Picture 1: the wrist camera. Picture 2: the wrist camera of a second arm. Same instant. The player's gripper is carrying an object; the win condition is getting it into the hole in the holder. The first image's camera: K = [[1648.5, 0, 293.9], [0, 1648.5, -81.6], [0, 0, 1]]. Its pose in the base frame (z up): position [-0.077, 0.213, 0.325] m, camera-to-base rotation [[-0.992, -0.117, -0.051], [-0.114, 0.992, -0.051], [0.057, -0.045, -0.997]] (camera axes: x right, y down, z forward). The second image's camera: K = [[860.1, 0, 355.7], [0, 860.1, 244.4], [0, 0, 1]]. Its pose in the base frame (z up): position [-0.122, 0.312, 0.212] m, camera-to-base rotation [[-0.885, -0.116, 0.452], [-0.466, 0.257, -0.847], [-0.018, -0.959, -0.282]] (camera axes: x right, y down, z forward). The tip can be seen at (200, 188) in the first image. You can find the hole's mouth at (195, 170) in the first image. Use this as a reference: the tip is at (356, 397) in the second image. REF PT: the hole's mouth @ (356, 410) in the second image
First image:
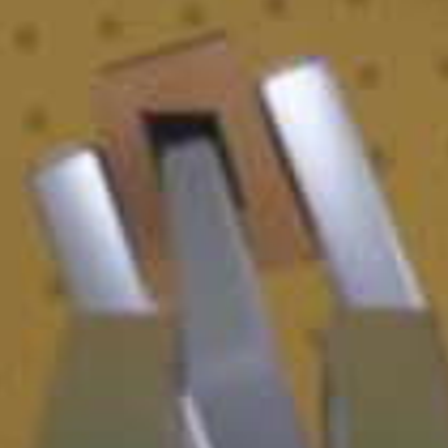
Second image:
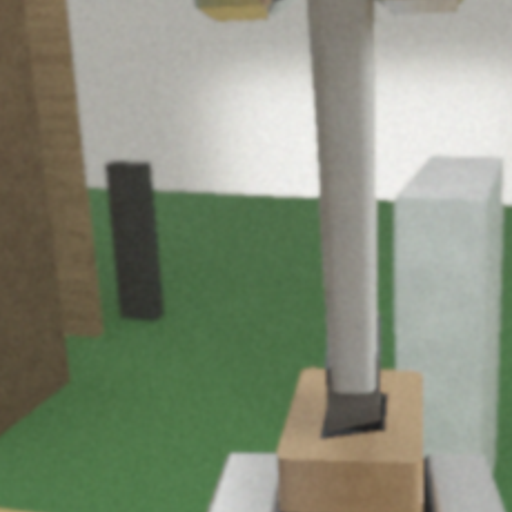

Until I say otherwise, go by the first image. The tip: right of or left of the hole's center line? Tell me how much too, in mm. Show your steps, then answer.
Tip at (200, 188), hole at (195, 170)
Gap along the axis ≈ 2.5 mm
Pushed straight in, it lands at (200, 185)
Its miss has a component of 5.5 px right
Scale that way ≈ 10.34 px/mm
Offset = 5.5 / 10.34 = 0.5 mm
Answer: Right, 0.5 mm

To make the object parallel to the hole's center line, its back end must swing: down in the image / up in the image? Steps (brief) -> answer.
Tip at (200, 188)
50 mm back along its center line: (252, 426)
If it were straight, that would be at (207, 276)
The difference has a component of 153.9 px down in the image
At about 15.46 px/mm, that's 153.9 / 15.46 = 10.0 mm
Its back end leans asin(10.0 / 50) = 12° that way, so its tip points up in the image
Answer: Up

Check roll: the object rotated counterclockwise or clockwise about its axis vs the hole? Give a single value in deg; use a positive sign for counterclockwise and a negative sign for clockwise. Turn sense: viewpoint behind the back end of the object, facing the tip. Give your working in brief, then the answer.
Across its tip, its midline runs from (173, 197) to (228, 178)
Matched to the hole, that would run from (173, 197) to (228, 179)
So it's rolled about 2° counterclockwise
Answer: 2

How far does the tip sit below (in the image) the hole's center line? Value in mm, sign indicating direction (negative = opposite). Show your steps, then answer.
Tip at (200, 188), hole at (195, 170)
Gap along the axis ≈ 2.5 mm
Pushed straight in, it lands at (200, 185)
Its miss has a component of 15.0 px down in the image
Scale that way ≈ 10.38 px/mm
Offset = 15.0 / 10.38 = 1.4 mm
Answer: 1.4

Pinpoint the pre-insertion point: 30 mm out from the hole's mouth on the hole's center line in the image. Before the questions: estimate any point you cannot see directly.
(197, 210)

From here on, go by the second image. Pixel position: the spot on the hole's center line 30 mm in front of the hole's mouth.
(354, 163)

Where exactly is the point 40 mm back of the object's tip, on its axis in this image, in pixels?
(345, 62)

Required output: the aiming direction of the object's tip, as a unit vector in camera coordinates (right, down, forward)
[0.02, 0.88, 0.47]

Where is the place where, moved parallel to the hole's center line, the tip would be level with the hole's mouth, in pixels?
(356, 416)

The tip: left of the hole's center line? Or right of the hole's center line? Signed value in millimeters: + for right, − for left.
0.0

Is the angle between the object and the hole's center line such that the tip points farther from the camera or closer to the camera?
Farther
